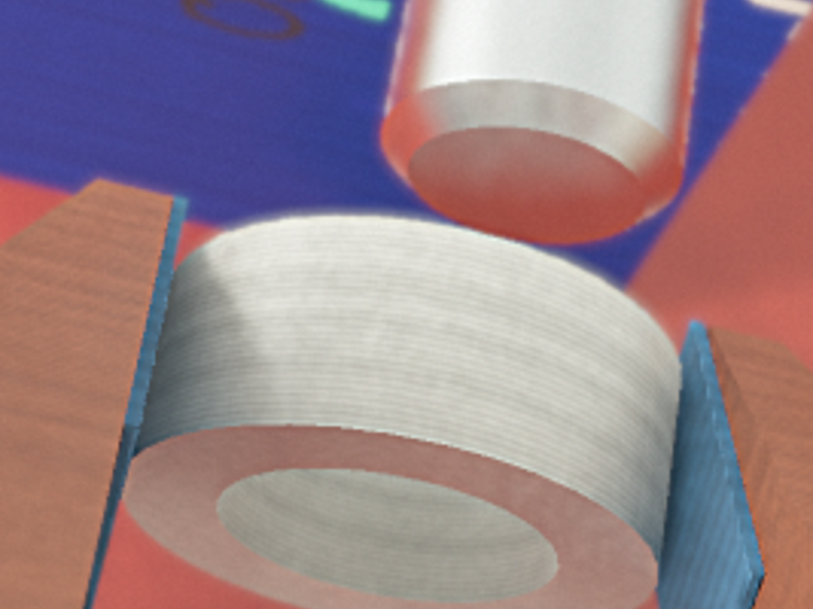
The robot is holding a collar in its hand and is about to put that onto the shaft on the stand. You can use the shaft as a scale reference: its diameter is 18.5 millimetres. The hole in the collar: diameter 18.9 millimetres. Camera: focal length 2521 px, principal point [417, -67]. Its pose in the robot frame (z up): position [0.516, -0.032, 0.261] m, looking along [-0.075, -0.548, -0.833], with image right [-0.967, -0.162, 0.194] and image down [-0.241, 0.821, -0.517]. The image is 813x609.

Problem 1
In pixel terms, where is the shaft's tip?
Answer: [526, 187]

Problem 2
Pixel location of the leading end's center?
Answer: [421, 338]

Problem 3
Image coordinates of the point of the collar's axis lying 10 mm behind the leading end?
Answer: [392, 504]

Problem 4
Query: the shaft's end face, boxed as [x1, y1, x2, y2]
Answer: [407, 126, 645, 244]

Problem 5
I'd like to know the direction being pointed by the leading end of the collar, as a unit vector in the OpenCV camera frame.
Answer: [0.16, -0.82, 0.55]

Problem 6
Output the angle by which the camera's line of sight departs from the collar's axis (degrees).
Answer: 66°

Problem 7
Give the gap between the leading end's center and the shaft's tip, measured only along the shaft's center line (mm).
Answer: 11.3 mm

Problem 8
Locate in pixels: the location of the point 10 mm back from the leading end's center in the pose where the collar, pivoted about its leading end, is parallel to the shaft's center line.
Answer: [392, 504]

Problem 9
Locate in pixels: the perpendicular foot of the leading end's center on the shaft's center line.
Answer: [498, 360]

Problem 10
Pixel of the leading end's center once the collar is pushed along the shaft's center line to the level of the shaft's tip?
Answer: [452, 166]

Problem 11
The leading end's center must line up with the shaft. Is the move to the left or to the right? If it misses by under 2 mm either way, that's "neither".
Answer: Right

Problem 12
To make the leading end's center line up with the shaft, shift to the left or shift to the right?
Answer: Right

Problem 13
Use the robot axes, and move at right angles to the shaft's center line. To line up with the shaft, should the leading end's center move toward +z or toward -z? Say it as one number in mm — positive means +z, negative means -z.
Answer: -0.5

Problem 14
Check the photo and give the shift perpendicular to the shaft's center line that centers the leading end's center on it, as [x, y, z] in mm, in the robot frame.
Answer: [-4.7, 0.0, -0.5]

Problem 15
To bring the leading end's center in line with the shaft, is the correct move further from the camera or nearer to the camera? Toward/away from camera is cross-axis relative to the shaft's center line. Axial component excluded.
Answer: Further

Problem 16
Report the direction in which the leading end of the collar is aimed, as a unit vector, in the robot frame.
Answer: [0.00, -1.00, 0.00]

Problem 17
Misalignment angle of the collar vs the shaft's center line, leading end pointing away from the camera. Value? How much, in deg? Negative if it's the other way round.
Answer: 0
